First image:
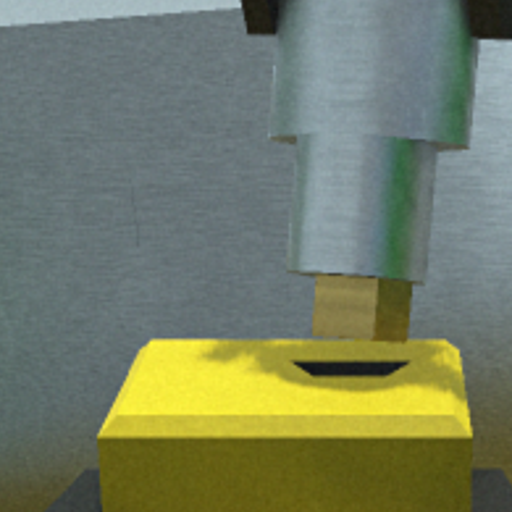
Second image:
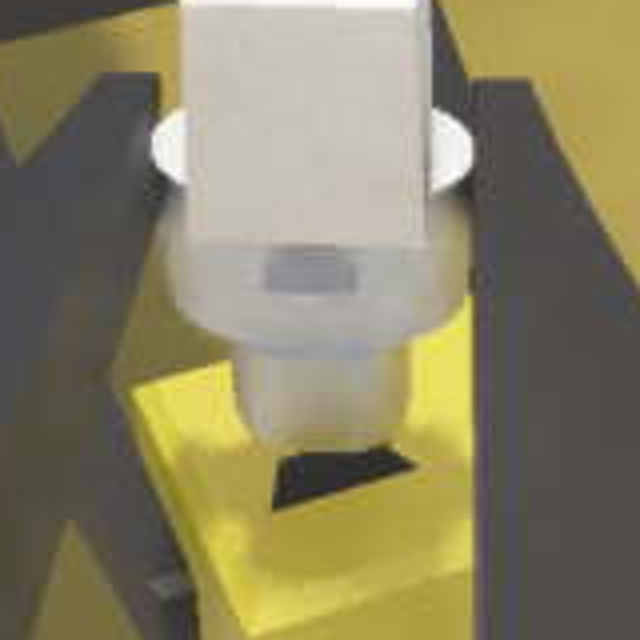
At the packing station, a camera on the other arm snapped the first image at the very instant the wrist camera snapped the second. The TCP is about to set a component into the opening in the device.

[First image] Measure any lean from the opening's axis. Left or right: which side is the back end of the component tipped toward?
Right

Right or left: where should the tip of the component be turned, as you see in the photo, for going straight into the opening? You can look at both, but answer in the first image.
right

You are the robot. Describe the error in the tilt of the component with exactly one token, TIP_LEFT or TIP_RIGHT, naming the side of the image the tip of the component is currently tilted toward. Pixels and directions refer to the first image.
TIP_LEFT

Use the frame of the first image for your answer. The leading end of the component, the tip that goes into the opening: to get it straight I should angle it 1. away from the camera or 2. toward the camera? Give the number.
1

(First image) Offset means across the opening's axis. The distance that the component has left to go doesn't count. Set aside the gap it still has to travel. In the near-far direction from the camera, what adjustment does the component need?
Move it farther from the camera.
